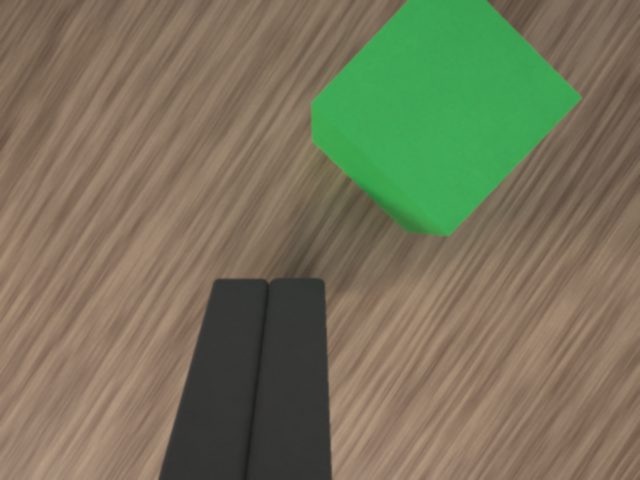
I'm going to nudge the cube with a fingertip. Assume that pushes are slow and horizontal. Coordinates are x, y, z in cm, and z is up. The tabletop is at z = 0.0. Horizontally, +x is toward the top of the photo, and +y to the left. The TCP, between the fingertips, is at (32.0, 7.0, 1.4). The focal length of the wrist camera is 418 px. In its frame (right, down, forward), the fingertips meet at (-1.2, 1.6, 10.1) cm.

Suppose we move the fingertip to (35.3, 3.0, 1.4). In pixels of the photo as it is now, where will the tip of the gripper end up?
(439, 172)

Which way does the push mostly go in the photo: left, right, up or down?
right

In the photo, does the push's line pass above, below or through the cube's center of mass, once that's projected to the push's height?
Below it

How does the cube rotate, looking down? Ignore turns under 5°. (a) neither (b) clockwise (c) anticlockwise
c

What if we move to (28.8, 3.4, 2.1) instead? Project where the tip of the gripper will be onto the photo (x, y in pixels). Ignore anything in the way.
(424, 452)

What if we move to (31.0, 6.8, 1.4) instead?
(279, 348)
